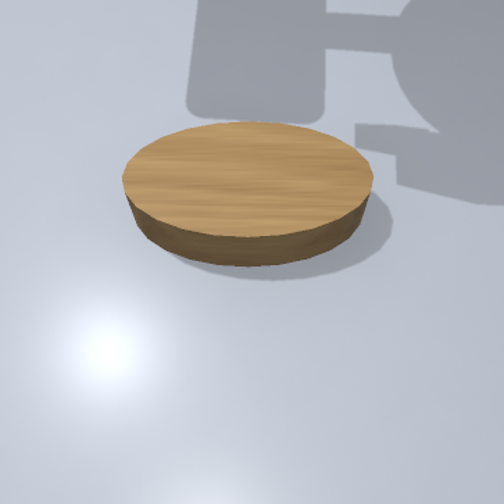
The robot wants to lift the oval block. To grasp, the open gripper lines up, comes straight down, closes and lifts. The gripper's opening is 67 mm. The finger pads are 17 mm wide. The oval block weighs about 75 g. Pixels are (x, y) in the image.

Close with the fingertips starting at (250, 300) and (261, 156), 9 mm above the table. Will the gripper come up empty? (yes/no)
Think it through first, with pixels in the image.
Way in: a finger hits the oval block at (247, 121).
Answer: yes
